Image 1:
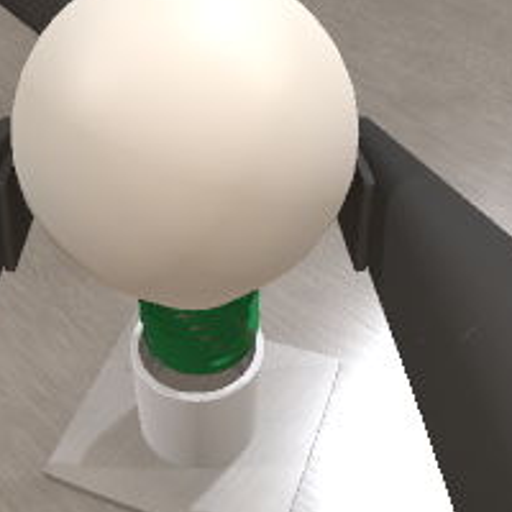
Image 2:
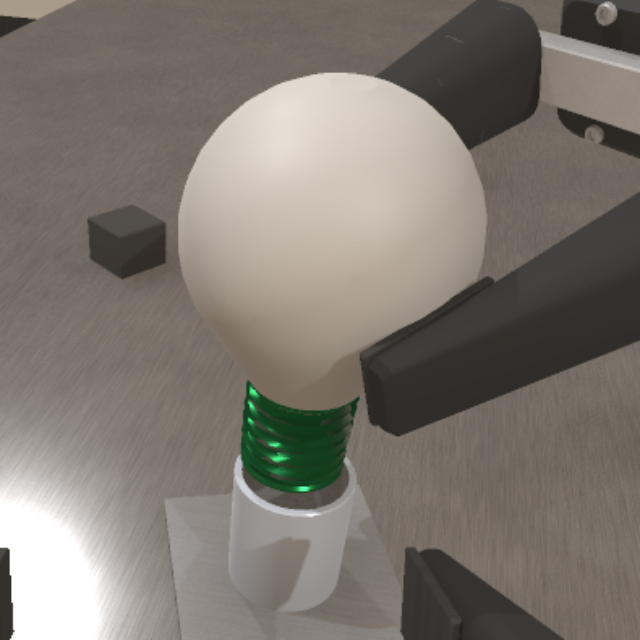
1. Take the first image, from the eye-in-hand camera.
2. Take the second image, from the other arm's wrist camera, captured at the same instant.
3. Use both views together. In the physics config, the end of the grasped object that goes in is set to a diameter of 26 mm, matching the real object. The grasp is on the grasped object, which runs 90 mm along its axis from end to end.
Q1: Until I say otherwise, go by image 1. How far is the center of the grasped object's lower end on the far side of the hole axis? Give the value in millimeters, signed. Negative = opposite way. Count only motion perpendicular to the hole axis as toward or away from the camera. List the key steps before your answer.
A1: Image 1: lower end at (201,330), hole at (197,344)
Image 2: lower end at (291,458), hole at (295,471)
Let g be the gap along the axis, d the offset away from image 1's camera, and s the offset to the right in image 1
s ≈ 1.0 mm
In image 1 it looks 3.1 mm out along the axis: 0.56 g + 0.83 d = 3.1
In image 2 it looks 3.0 mm out along the axis: 0.74 g - 0.42 d + 0.52 s = 3.0
Solving: g = 4.0 mm, d = 1.1 mm
Answer: 1.1

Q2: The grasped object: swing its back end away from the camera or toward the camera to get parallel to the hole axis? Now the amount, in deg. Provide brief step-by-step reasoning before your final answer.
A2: Lower end at (201,330)
50 mm back along its center line: (188,174)
If it were straight, that would be at (197,171)
The difference has a component of 2.3 px toward the camera
At about 3.79 px/mm, that's 2.3 / 3.79 = 0.6 mm
Its back end leans asin(0.6 / 50) = 1° that way, so its lower end points away from the camera
Answer: away, 1°
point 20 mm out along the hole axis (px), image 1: (195,291)
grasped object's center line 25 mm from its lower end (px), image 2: (304,377)
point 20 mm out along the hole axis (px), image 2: (303,408)
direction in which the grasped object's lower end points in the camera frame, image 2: [-0.05, 0.77, 0.64]
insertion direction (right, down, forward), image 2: [-0.03, 0.79, 0.62]
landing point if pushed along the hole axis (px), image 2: (289,470)
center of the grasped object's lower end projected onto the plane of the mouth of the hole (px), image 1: (201,340)

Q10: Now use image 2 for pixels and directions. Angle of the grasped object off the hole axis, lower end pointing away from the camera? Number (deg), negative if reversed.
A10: 1

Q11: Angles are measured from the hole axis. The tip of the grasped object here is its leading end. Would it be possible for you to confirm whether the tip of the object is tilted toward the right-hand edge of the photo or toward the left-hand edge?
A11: It is tilted toward the left-hand edge.
